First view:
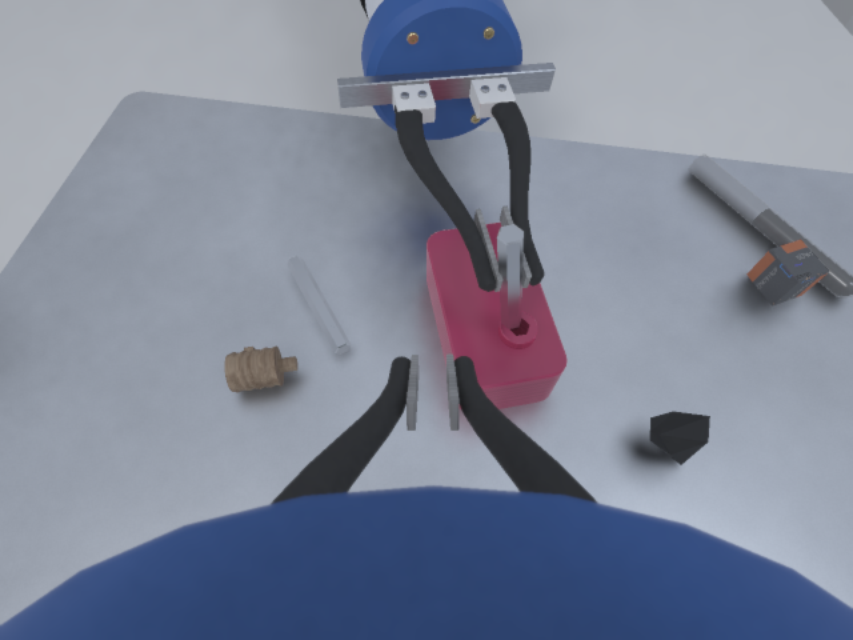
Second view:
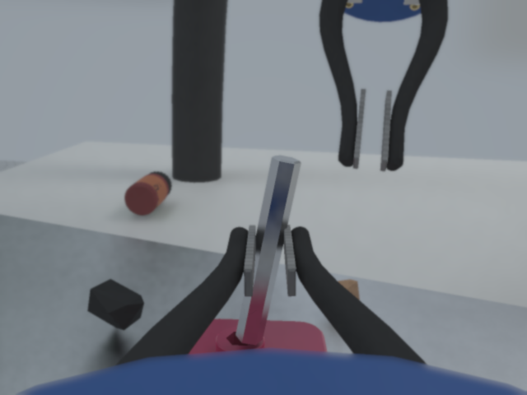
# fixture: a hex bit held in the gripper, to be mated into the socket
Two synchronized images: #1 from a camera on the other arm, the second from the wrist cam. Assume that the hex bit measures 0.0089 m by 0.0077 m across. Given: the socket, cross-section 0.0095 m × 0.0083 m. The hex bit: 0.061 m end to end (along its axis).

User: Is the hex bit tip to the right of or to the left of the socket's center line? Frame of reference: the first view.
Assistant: left

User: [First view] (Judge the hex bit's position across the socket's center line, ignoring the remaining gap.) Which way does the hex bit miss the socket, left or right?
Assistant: left

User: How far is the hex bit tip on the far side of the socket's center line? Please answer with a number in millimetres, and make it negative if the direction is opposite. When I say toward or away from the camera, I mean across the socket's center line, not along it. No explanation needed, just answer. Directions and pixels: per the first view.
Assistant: 1

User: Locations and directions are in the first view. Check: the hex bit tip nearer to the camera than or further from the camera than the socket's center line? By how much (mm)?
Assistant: further, 1 mm

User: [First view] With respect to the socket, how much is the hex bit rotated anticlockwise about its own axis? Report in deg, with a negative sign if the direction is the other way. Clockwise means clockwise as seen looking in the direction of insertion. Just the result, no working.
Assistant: 0

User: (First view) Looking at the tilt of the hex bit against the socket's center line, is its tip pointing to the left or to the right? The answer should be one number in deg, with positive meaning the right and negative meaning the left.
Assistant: 8

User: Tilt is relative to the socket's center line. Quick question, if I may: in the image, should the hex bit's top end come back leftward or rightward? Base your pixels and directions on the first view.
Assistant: It should come back 8° rightward.

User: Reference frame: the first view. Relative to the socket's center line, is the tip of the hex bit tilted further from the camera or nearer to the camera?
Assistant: further

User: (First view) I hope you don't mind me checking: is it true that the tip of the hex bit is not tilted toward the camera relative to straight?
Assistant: Yes
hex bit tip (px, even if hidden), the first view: [511, 321]
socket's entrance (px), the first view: [519, 326]
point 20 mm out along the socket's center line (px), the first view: [527, 301]
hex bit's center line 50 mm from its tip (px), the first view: [510, 252]
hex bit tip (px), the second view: [248, 338]
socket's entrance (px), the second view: [240, 338]
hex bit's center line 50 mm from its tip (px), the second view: [279, 193]
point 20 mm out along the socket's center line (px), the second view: [241, 283]
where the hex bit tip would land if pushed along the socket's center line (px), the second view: [248, 342]
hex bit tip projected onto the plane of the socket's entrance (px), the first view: [510, 322]

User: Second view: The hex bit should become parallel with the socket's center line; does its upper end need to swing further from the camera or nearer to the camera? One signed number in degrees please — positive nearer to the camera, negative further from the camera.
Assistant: 0
